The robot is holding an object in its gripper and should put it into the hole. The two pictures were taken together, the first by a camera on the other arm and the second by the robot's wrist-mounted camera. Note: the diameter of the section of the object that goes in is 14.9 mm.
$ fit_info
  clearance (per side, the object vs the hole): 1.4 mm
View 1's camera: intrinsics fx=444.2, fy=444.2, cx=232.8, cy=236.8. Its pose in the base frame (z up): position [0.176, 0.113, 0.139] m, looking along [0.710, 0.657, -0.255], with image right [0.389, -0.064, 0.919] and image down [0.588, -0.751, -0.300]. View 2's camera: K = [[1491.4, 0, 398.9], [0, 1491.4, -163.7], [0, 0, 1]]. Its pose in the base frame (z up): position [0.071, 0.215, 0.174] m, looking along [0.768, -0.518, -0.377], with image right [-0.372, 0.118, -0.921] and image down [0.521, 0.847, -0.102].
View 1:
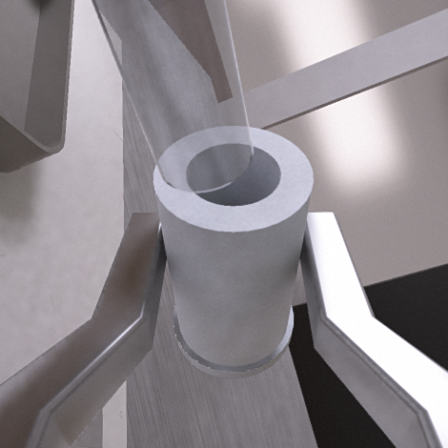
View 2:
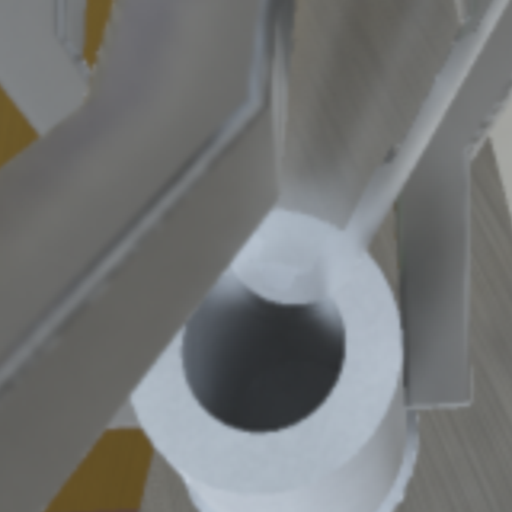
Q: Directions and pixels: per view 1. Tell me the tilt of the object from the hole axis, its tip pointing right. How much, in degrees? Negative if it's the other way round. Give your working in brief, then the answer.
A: Tip at (207, 163)
20 mm back along its center line: (170, 37)
If it were straight, that would be at (200, 35)
The difference has a component of 29.9 px left
At about 8.13 px/mm, that's 29.9 / 8.13 = 3.7 mm
Its back end leans asin(3.7 / 20) = 11° that way, so its tip points right
Answer: +11
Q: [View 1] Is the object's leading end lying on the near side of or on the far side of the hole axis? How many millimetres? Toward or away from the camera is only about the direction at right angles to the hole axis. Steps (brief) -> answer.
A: View 1: tip at (207, 163), hole at (233, 172)
View 2: tip at (293, 234), hole at (263, 345)
Let g be the gap along the axis, d the offset away from view 1's camera, and s the offset to the right in view 1
s ≈ -4.4 mm
In view 1 it looks 1.4 mm out along the axis: 0.76 g + 0.65 d + 0.02 s = 1.4
In view 2 it looks 8.9 mm out along the axis: 0.24 g - 0.91 d + 0.33 s = 8.9
Solving: g = 9.5 mm, d = -8.9 mm
Answer: 8.9 mm to the near side
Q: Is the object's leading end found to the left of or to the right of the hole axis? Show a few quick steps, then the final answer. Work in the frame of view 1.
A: Tip at (207, 163), hole at (233, 172)
Gap along the axis ≈ 9.5 mm
Pushed straight in, it lands at (209, 206)
Its miss has a component of 24.3 px left
Scale that way ≈ 5.58 px/mm
Offset = 24.3 / 5.58 = 4.4 mm
Answer: Left
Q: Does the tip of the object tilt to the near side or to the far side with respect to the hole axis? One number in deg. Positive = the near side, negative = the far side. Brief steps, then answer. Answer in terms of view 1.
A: If it were straight, the object would be seen about 51° from end-on
It's seen about 53° from end-on
Its back end leans 53 - 51 = 2° to the far side, so its tip points to the near side
Answer: +2
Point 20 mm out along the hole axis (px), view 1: (233, 71)
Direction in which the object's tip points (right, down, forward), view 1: [0.19, 0.66, 0.73]
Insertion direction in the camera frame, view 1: [0.00, 0.66, 0.75]
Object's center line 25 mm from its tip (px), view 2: (323, 158)
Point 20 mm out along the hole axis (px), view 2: (244, 298)
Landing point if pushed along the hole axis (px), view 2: (299, 259)
